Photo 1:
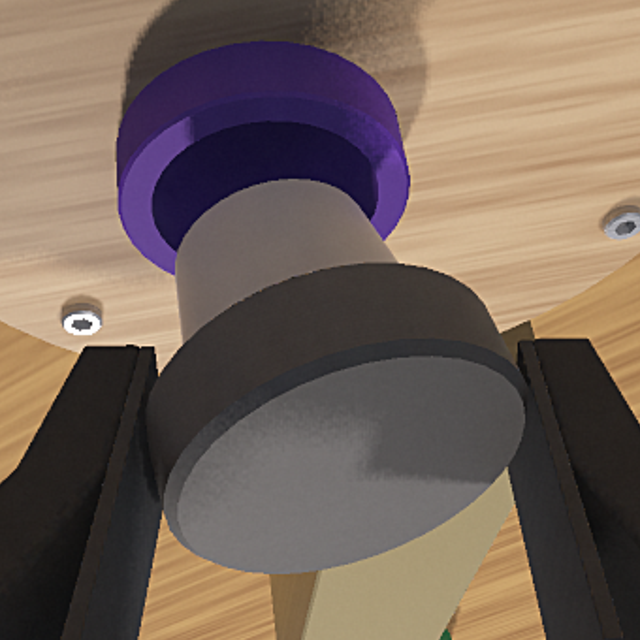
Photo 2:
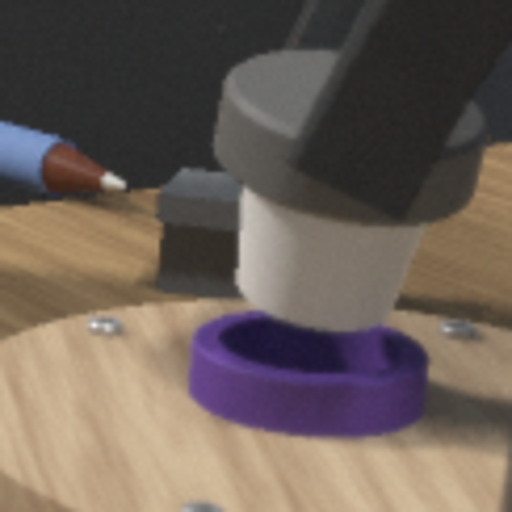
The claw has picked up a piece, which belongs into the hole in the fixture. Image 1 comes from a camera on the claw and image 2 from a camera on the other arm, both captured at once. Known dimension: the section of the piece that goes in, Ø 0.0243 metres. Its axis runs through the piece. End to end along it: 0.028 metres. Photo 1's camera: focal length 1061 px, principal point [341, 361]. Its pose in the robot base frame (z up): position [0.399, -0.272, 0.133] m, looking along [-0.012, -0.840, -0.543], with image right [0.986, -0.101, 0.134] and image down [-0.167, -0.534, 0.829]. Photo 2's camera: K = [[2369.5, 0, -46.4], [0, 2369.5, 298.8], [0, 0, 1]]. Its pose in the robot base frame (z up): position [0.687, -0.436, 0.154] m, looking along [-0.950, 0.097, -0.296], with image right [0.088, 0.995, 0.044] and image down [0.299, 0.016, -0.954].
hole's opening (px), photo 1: [266, 205]
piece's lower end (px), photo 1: [273, 256]
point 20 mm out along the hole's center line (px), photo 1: [286, 358]
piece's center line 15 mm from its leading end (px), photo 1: [314, 364]
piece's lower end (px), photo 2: [314, 293]
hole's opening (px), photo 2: [310, 344]
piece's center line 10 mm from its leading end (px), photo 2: [329, 226]
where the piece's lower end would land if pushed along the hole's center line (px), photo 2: [310, 344]
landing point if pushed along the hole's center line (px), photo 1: [266, 205]
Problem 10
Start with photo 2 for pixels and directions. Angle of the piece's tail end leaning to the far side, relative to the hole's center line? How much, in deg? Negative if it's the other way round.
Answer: -8.9
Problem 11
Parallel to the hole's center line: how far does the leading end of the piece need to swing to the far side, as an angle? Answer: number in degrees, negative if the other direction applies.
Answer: -8.9
